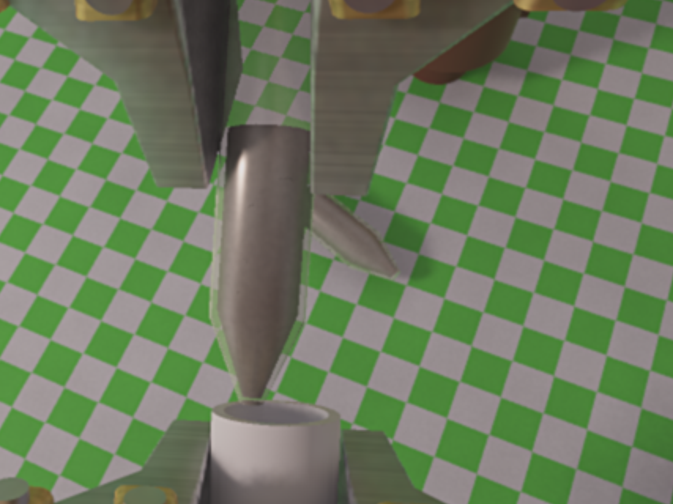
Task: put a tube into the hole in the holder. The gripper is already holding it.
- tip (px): (251, 402)
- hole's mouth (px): (275, 412)
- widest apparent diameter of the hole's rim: 105 px
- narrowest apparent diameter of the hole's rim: 21 px
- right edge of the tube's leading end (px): (263, 403)
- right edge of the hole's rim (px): (328, 414)
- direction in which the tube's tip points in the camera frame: [-0.06, 0.99, 0.10]
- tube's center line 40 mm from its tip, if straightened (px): (261, 58)
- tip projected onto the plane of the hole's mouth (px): (250, 426)

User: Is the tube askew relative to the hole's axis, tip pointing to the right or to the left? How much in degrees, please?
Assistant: left, 2 deg

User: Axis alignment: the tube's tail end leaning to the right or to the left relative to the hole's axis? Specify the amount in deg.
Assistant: right, 2 deg

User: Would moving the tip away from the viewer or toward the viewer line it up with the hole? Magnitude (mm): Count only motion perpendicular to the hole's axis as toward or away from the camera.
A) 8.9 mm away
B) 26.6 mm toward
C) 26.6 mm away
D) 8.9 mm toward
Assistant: A

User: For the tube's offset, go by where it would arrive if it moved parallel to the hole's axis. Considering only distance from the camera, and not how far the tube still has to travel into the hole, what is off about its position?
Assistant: It is too close to the camera
